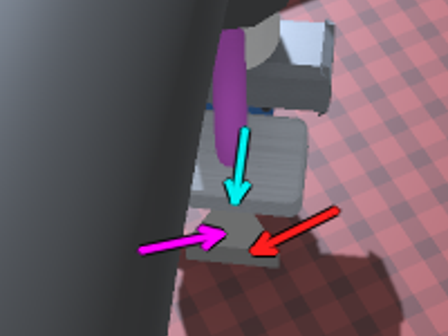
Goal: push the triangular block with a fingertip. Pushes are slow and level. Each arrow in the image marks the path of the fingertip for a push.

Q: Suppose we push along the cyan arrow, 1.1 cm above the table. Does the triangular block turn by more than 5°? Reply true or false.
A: false

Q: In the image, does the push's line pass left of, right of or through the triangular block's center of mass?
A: Through it

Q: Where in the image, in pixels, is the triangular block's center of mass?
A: (232, 233)

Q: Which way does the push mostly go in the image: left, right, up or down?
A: down

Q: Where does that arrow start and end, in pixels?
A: From (245, 130) to (235, 201)
